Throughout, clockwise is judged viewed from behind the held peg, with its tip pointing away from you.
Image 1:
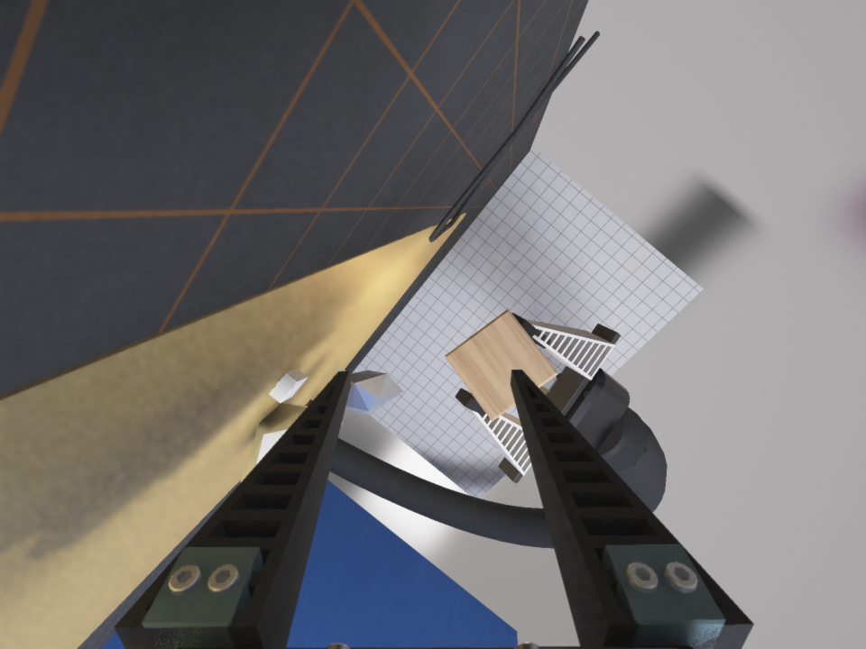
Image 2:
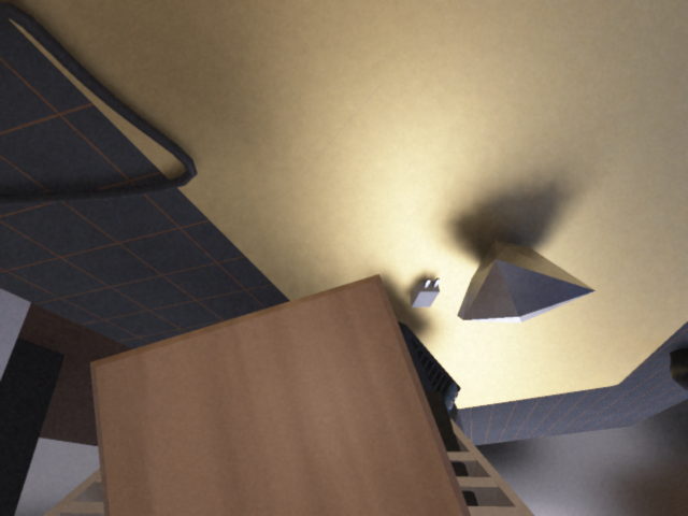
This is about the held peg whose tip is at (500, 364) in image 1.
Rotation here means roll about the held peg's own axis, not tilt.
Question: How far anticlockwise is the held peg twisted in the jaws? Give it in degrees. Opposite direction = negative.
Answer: 18.9
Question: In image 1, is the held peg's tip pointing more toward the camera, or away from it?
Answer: toward
